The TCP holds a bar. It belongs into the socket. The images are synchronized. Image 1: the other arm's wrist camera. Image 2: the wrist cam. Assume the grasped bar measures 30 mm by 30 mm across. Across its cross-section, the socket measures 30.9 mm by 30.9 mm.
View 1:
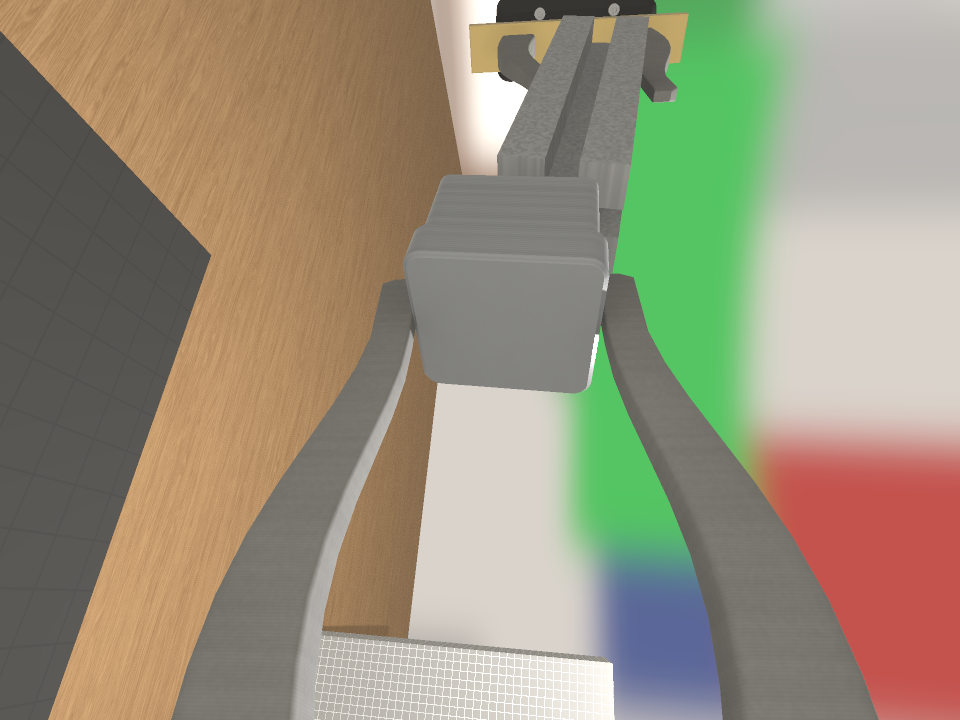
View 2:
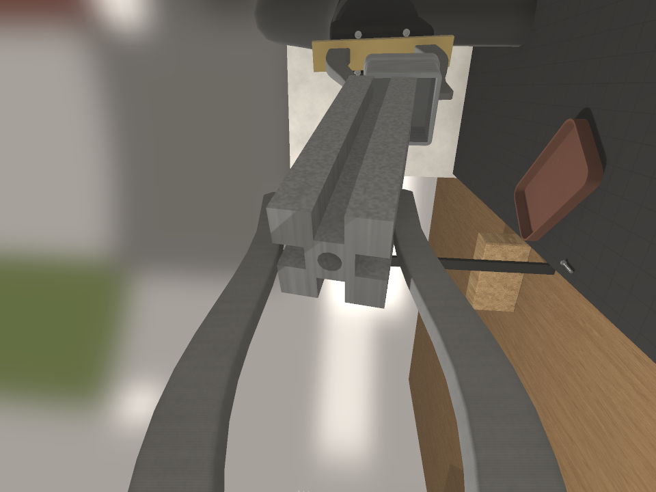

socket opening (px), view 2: (399, 111)

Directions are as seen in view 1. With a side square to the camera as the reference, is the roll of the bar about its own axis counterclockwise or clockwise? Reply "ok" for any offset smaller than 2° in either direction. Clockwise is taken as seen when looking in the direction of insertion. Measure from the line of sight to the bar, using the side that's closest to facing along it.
clockwise
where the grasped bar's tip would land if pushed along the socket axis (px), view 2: (380, 105)
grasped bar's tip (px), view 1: (558, 218)

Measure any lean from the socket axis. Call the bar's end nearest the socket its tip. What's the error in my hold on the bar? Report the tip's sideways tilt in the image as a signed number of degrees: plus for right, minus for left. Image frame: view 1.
-6°

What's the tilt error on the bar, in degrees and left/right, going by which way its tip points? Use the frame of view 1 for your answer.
6° left
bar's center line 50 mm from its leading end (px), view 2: (364, 159)
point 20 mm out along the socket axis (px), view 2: (401, 128)

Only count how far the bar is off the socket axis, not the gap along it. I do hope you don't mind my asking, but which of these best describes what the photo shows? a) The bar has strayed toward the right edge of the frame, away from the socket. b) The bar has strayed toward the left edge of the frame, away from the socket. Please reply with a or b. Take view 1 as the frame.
a

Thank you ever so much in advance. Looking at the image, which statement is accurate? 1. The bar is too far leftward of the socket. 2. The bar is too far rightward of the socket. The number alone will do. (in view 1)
2
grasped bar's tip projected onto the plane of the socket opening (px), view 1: (557, 233)

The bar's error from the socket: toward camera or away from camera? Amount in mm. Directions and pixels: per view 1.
Toward camera, 3.6 mm.
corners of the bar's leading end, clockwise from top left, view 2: (349, 75), (417, 77), (409, 142), (349, 138)
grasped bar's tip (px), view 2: (380, 109)
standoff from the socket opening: 6.2 mm
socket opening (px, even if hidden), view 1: (517, 242)
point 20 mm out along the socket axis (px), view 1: (524, 198)

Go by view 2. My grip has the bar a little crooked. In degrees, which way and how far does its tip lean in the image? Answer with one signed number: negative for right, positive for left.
-6°

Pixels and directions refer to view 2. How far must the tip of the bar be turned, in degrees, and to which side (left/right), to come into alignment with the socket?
6 degrees, left
